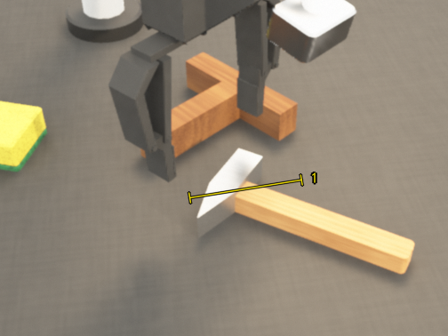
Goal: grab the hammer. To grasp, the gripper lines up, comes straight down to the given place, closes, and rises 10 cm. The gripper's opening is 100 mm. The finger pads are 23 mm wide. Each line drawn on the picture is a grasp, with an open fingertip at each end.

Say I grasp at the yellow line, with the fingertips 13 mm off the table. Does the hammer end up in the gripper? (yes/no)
yes
